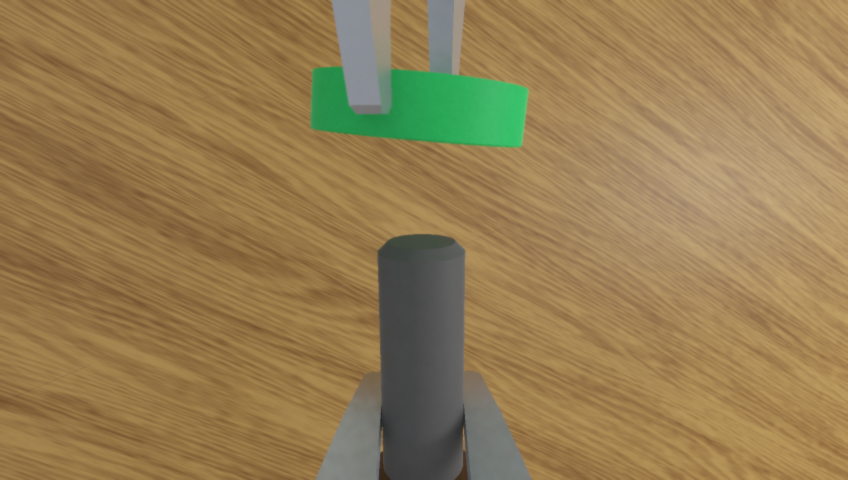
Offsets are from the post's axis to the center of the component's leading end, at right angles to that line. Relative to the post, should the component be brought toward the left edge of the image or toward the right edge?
It should be brought toward the right edge.

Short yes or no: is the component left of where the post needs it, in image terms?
Yes

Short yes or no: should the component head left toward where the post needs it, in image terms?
No

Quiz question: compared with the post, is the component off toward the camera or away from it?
Toward it

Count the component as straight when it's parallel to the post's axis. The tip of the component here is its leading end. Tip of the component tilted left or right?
Left

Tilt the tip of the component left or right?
Right

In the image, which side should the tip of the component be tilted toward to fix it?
Right
